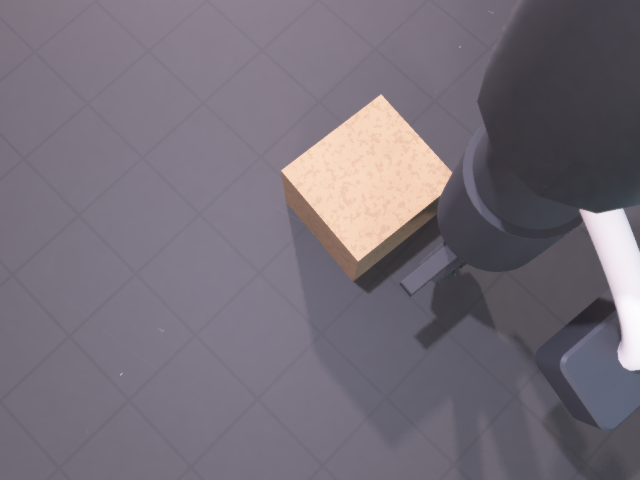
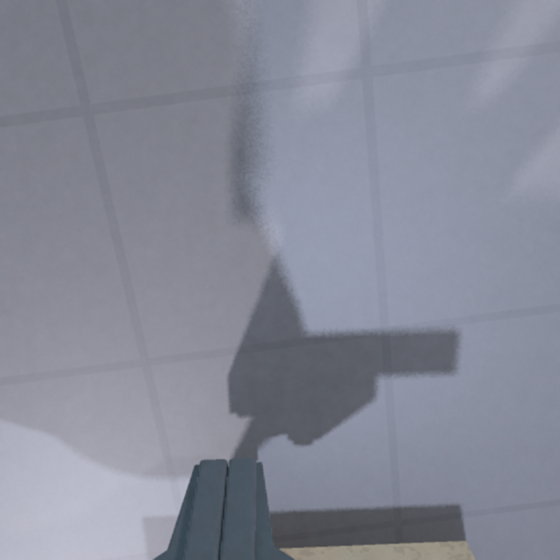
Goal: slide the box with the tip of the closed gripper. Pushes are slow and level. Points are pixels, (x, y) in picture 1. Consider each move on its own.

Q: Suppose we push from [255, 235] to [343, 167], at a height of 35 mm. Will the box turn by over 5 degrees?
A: Yes.

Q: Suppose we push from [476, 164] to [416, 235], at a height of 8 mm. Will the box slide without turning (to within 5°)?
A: No.

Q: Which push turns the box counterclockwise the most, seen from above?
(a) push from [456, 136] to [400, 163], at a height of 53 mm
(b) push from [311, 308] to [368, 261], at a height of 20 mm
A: (b)
